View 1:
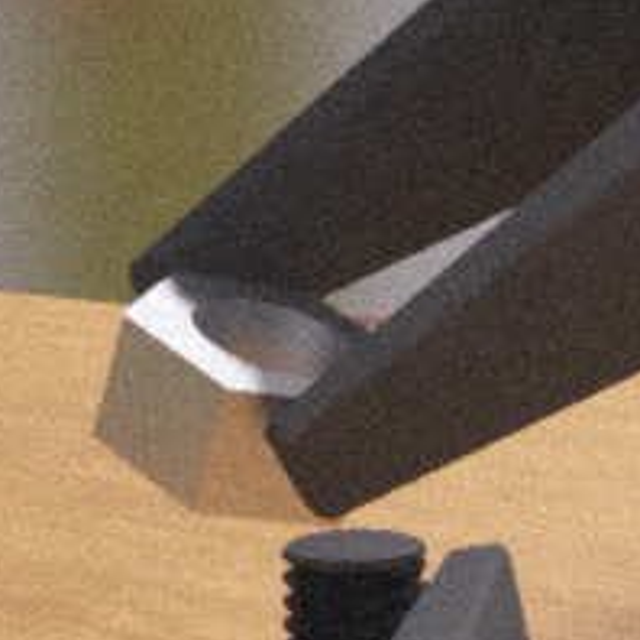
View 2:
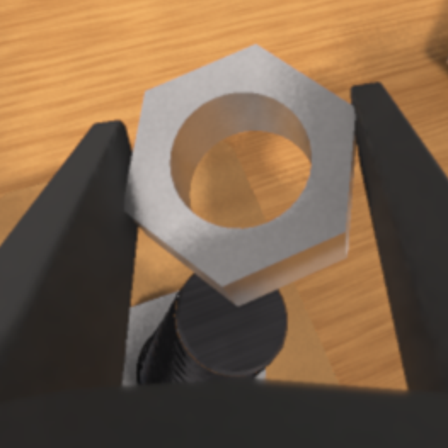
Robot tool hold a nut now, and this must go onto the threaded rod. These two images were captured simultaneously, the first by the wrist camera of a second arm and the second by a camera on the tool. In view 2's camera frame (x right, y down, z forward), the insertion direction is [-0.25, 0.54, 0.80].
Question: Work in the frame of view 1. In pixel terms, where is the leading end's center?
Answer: [238, 454]

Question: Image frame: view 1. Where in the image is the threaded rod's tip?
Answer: [355, 544]

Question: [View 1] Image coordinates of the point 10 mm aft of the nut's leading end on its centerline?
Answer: [259, 386]

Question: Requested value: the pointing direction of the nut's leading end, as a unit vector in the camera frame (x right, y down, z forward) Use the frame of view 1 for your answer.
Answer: [-0.35, 0.87, 0.35]

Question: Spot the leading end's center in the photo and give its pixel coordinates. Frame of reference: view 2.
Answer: [253, 190]

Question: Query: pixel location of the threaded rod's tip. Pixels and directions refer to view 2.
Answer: [233, 314]

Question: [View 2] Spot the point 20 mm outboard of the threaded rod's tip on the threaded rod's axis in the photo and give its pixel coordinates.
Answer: [265, 274]

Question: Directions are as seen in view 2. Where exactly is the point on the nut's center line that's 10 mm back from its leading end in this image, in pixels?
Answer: [245, 172]

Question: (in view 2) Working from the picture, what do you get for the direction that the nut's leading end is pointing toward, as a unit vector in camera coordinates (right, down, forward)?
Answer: [0.12, 0.43, 0.90]

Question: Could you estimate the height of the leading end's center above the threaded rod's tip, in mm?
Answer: 13.7

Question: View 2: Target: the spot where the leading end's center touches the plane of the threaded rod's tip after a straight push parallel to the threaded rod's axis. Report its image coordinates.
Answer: [233, 223]

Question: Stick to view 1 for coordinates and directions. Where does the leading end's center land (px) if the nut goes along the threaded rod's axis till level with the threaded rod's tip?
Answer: [240, 559]

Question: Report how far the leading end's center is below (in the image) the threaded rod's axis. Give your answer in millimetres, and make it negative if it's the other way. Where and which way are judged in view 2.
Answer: -16.2

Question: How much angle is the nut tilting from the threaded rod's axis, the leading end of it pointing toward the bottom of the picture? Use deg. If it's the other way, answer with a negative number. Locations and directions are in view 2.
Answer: -8

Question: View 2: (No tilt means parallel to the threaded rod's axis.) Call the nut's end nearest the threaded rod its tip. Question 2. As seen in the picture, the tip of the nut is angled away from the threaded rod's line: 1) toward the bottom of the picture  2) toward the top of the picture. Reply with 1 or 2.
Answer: 2

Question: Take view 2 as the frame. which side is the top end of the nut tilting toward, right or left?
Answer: left

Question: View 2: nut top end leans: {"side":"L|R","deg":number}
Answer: {"side":"L","deg":21}
